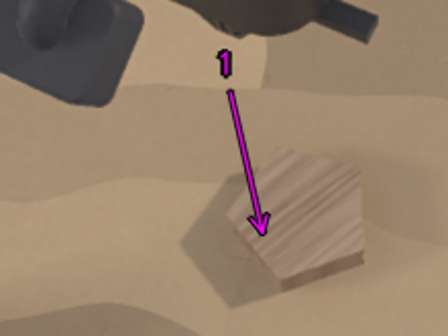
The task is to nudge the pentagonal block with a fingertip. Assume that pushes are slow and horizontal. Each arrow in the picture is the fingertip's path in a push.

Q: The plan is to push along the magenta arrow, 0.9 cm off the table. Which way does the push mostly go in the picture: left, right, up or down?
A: down

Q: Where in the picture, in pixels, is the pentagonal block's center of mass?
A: (302, 218)

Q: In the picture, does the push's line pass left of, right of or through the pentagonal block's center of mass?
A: Left of it

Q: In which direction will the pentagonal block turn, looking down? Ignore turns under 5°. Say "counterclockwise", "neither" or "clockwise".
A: counterclockwise
